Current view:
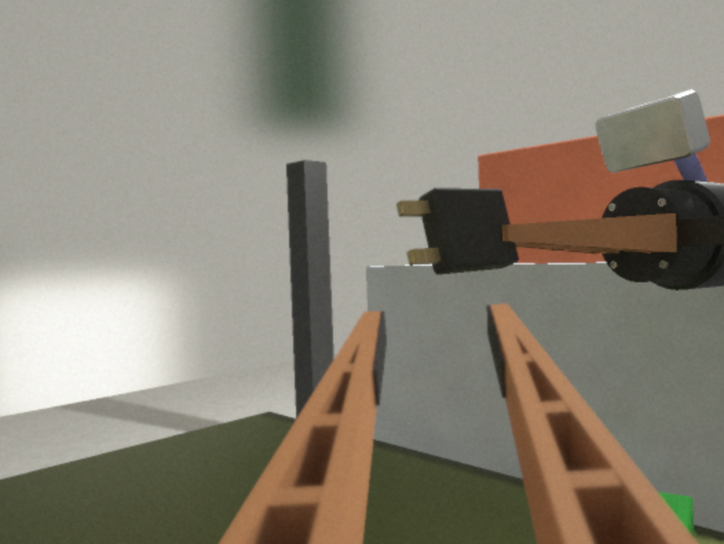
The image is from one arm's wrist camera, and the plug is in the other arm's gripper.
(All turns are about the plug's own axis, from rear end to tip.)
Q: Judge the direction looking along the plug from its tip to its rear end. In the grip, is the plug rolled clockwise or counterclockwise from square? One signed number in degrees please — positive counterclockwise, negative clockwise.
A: 15.1
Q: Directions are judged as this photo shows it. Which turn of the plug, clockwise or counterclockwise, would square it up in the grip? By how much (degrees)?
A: Clockwise, 15.1°
